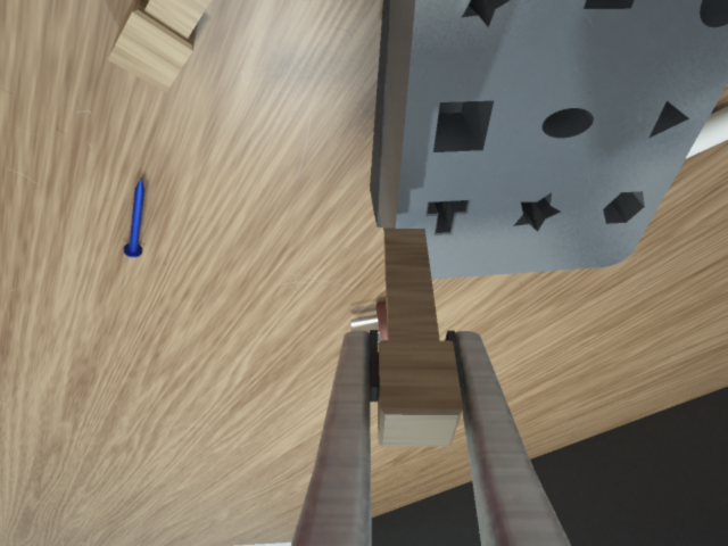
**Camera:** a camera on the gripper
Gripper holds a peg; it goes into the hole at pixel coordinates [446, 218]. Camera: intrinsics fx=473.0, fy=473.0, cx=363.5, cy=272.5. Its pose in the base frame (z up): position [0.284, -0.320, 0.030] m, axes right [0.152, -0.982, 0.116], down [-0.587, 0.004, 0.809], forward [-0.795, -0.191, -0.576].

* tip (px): (403, 243)
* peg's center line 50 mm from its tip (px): (414, 376)
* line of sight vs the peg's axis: 43 degrees
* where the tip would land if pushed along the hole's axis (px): (396, 220)
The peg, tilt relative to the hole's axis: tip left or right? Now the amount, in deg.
right, 7 degrees
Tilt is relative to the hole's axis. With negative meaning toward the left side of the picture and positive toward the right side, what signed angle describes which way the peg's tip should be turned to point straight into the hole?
-7°
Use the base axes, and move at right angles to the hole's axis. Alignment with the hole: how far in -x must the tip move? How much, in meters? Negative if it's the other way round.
-0.0016
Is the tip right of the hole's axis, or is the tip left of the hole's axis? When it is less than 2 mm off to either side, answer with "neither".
left
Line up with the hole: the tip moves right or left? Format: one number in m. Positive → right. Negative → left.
0.0164
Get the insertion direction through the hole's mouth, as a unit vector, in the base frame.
[-0.17, -0.02, -0.98]
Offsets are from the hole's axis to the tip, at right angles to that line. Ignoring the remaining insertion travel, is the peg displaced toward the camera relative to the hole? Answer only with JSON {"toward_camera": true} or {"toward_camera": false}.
{"toward_camera": true}
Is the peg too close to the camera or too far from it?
Too close
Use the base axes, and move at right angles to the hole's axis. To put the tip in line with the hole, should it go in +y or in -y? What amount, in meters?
-y, 0.0175 m
